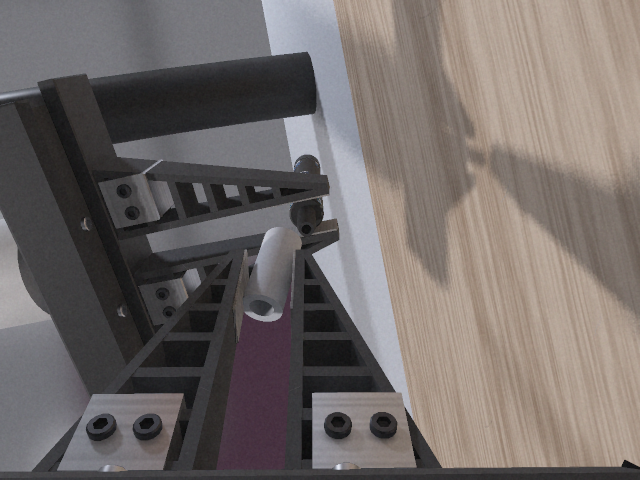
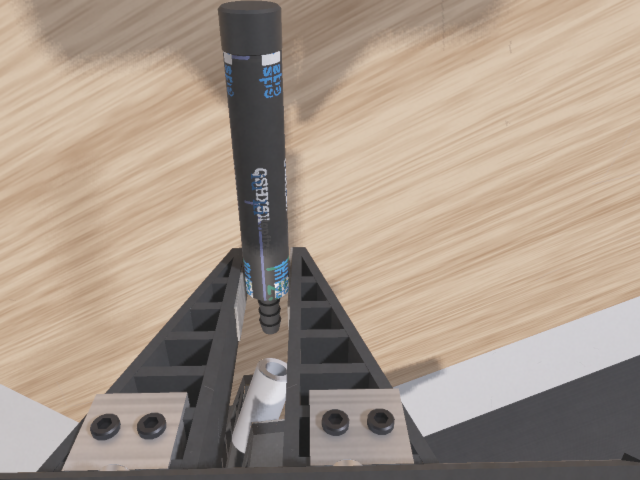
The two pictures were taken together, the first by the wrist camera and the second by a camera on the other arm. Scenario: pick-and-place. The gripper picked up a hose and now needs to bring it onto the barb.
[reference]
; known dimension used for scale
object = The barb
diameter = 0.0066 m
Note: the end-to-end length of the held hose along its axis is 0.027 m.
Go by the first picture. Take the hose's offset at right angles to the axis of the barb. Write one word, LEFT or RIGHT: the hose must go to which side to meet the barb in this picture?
RIGHT
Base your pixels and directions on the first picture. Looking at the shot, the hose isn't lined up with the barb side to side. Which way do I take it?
Right
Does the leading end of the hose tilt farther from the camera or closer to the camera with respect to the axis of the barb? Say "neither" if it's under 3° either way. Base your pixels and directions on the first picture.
Closer
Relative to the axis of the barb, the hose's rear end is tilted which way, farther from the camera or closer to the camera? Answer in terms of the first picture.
Farther
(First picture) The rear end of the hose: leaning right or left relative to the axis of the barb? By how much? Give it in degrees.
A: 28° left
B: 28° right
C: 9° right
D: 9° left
D
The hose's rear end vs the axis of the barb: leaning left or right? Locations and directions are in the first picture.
Left
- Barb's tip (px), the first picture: (306, 229)
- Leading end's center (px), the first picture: (283, 240)
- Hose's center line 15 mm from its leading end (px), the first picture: (272, 275)
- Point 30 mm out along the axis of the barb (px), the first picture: (305, 266)
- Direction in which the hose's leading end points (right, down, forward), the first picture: [0.17, -0.69, 0.71]
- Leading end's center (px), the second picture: (276, 368)
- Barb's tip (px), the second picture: (270, 328)
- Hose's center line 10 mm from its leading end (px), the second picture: (266, 396)
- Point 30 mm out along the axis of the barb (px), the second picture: (275, 394)
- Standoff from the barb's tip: 10 mm
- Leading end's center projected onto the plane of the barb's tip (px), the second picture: (274, 345)
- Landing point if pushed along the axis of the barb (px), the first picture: (284, 229)
